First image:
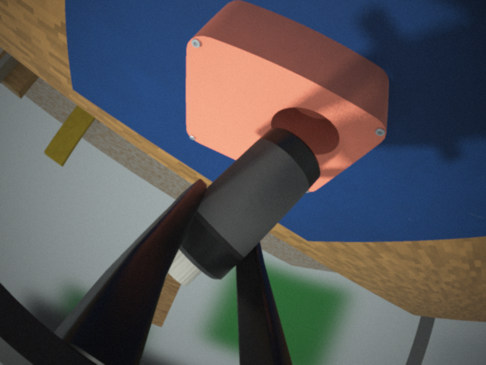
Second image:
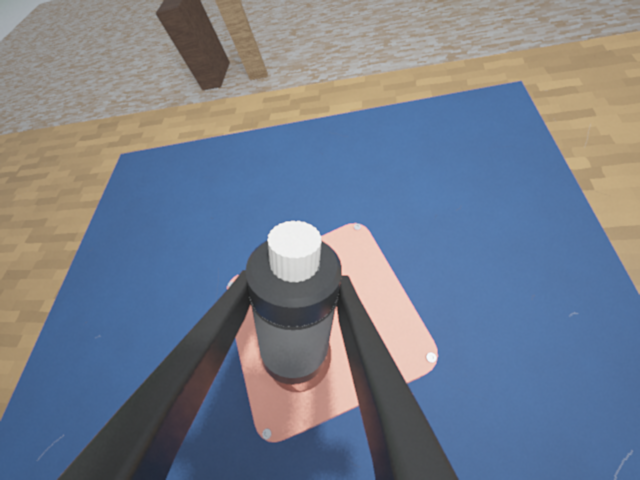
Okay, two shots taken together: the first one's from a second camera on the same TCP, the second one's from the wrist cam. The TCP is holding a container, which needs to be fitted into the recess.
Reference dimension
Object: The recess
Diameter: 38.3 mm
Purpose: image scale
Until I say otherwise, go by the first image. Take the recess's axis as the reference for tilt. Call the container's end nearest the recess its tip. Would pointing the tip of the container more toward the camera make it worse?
Yes

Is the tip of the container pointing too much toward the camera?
Yes

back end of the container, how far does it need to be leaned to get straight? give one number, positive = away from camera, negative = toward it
-7°

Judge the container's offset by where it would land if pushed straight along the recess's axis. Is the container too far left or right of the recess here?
left

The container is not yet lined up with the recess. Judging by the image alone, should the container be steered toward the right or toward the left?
Toward the right

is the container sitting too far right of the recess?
no

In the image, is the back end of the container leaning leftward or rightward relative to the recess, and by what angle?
Leftward, 23°
